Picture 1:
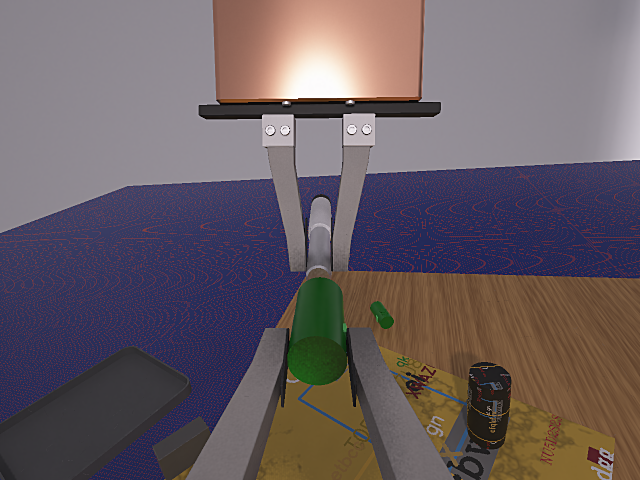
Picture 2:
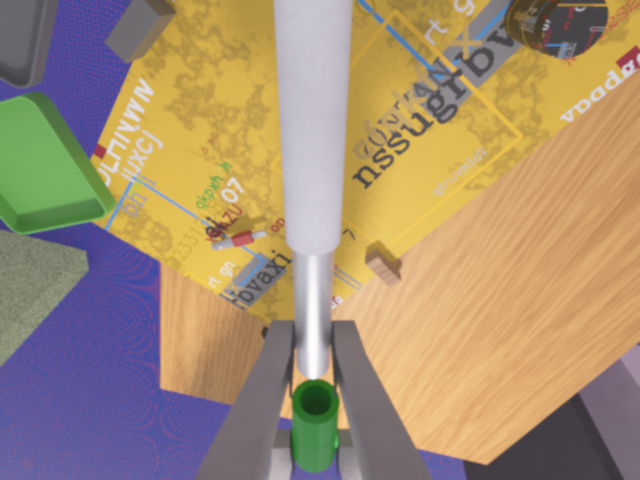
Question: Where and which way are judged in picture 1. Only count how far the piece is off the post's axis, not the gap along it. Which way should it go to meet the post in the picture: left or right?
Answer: Left

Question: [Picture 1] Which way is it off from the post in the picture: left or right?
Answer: Right

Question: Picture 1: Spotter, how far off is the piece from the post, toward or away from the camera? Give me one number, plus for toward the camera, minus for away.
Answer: +2 mm

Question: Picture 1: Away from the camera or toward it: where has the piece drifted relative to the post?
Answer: Toward it

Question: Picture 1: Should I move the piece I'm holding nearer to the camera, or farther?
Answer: I should move it farther.
